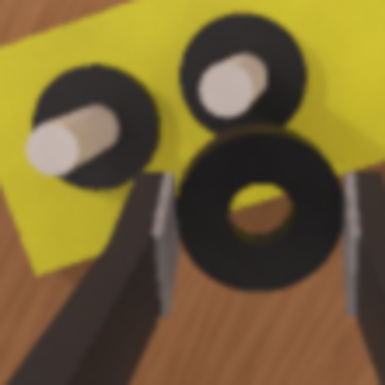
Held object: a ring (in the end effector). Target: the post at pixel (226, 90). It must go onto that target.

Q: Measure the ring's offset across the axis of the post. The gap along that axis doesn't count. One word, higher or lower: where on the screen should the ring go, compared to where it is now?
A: higher
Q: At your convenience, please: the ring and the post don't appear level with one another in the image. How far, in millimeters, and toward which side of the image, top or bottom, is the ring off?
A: Toward the bottom, 19.0 mm
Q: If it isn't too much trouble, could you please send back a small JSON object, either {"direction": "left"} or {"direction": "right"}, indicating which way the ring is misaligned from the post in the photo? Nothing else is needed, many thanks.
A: {"direction": "right"}
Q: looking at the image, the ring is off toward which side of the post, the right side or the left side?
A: the right side
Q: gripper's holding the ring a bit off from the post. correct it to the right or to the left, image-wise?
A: to the left
